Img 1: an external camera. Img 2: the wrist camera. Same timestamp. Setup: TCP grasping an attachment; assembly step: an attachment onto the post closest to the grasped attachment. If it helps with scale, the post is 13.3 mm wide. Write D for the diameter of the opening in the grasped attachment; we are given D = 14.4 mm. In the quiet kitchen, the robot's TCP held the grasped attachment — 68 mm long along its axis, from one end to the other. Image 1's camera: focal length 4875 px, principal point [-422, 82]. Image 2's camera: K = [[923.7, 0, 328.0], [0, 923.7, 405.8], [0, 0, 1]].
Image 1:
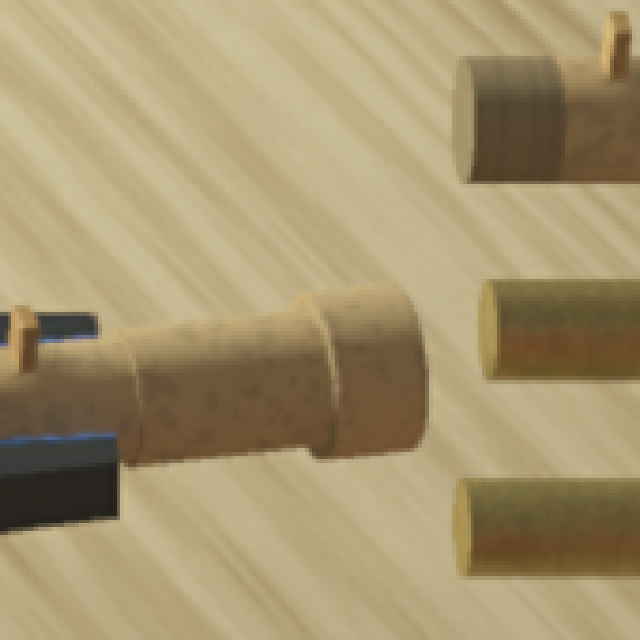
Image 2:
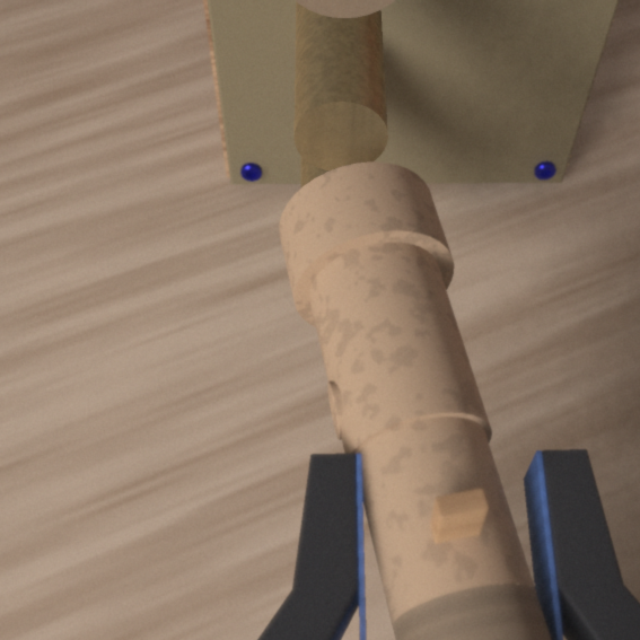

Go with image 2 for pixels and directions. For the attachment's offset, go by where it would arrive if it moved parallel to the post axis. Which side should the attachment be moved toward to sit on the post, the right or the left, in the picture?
left

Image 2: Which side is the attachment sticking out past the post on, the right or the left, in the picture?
right

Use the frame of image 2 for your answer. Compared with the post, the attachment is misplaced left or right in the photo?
Right

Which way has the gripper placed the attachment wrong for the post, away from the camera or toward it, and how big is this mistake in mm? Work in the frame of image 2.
Away from the camera, 4.5 mm.

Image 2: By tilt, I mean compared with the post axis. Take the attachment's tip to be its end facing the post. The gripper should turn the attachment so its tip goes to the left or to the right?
So the tip goes to the right.
